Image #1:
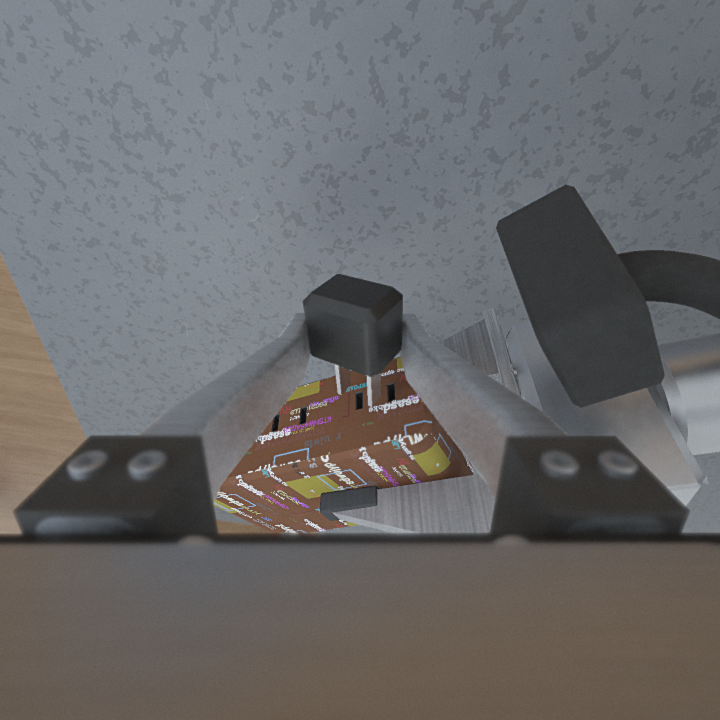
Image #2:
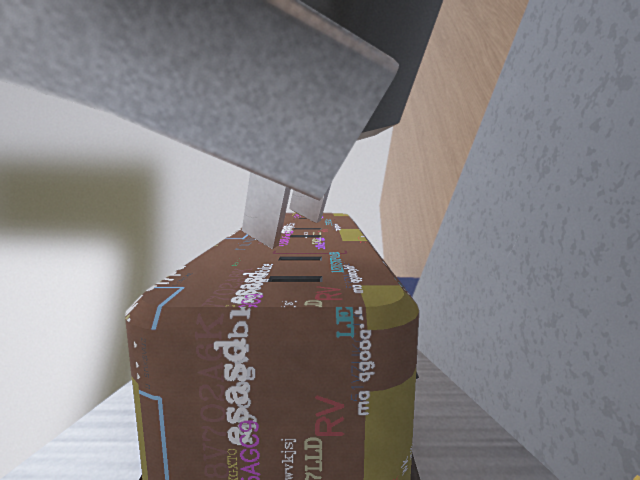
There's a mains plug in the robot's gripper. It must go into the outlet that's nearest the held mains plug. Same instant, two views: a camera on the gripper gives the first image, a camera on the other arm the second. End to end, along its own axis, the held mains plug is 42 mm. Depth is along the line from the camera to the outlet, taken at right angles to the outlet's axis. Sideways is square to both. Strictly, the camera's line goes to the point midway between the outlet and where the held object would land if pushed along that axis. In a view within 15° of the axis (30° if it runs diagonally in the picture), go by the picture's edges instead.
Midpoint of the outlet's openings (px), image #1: [374, 396]
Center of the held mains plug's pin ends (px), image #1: [359, 395]
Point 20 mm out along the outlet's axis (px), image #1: [351, 365]
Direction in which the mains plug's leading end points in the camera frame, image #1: [0.05, 0.80, 0.60]
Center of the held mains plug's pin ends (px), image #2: [283, 227]
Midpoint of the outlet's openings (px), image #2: [298, 267]
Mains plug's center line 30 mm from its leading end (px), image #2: [327, 27]
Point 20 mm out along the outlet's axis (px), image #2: [296, 141]
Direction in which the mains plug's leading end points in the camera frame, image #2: [-0.24, 0.82, 0.52]
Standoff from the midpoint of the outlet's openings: 6.2 mm
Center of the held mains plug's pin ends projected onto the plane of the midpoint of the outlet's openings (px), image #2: [284, 262]
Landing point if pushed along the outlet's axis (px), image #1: [366, 404]
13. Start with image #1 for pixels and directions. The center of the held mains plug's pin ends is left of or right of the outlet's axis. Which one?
Left
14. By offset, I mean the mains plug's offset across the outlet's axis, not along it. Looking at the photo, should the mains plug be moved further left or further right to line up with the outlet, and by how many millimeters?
Further right, 4.2 mm
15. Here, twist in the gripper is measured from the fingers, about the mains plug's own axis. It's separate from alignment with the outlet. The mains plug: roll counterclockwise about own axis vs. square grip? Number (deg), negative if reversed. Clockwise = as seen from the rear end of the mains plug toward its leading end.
-33
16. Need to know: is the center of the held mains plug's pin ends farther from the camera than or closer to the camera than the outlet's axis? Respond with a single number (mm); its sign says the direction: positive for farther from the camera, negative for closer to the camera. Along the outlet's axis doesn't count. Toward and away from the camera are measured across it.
-0.6
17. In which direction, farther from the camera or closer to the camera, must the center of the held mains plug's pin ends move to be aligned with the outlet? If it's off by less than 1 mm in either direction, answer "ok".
ok
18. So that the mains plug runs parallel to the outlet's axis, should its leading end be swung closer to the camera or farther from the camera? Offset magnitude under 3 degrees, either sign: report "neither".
neither
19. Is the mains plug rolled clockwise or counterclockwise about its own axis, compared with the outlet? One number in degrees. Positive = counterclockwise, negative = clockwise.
-30
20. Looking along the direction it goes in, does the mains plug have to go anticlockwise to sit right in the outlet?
Yes
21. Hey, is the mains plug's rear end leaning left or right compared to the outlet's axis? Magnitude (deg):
Right, 26 degrees
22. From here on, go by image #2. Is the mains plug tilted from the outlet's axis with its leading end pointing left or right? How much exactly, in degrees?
Left, 12 degrees
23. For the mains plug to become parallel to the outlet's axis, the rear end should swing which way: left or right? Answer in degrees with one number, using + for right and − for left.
-12
